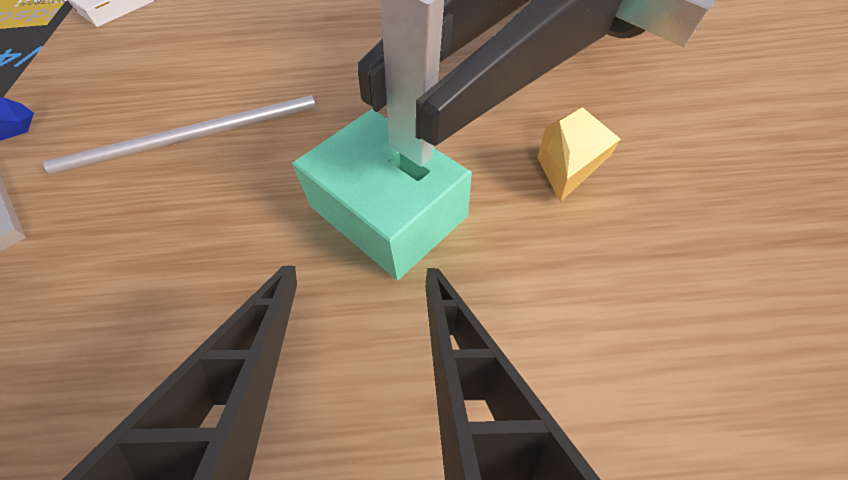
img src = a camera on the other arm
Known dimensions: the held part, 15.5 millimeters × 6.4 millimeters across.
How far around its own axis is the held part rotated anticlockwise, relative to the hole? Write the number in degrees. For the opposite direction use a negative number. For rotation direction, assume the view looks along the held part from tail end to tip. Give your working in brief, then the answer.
Across its tip, its midline runs from (393, 139) to (427, 161)
Matched to the hole, that would run from (395, 139) to (426, 162)
So it's rolled about 4° anticlockwise
Final answer: 4
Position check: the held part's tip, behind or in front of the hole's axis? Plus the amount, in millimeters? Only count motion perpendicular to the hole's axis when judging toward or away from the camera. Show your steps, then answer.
Tip at (410, 150), hole at (408, 165)
Gap along the axis ≈ 7.1 mm
Pushed straight in, it lands at (411, 164)
Its miss has a component of 0.5 px away from the viewer
Scale that way ≈ 1.98 px/mm
Offset = 0.5 / 1.98 = 0.3 mm
Final answer: Behind, 0.3 mm
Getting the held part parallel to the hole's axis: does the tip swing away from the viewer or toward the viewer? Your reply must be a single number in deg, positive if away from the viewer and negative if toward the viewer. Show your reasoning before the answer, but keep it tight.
If it were straight, the held part would be seen about 46° from end-on
It's seen about 42° from end-on
Its tail end leans 46 - 42 = 4° toward the viewer, so its tip points away from the viewer
Final answer: -4
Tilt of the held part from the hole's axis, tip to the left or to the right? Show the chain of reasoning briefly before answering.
Tip at (410, 150)
50 mm back along its center line: (411, 14)
If it were straight, that would be at (397, 6)
The difference has a component of 13.4 px to the right
At about 3.98 px/mm, that's 13.4 / 3.98 = 3.4 mm
Its tail end leans asin(3.4 / 50) = 4° that way, so its tip points to the left
Final answer: Left
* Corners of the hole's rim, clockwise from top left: (387, 160), (400, 150), (430, 170), (418, 181)
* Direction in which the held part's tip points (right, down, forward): [-0.03, 0.49, 0.87]
